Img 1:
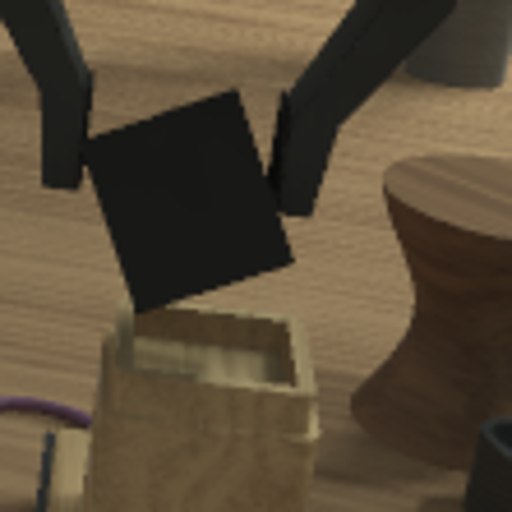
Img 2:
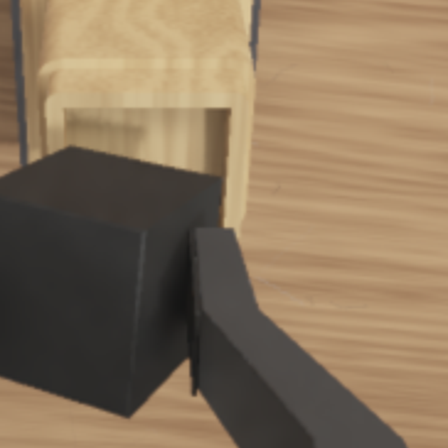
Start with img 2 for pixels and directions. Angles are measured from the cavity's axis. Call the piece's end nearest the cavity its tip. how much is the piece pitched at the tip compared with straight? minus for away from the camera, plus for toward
-24°
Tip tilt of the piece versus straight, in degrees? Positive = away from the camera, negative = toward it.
+24°
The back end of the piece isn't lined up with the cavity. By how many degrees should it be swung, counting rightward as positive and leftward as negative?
+25°
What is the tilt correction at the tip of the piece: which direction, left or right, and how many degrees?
Left, 25°
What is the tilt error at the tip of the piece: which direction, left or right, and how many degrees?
Right, 25°
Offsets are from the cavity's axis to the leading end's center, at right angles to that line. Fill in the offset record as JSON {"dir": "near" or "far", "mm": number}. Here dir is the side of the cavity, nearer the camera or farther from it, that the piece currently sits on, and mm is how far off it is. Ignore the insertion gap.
{"dir": "far", "mm": 4.3}
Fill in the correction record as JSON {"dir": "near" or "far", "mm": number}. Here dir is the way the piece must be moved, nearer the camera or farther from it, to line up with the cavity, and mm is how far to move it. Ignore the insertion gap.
{"dir": "near", "mm": 4.3}
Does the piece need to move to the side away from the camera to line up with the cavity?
No
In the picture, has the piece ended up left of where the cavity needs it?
Yes
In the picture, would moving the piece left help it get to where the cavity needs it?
No
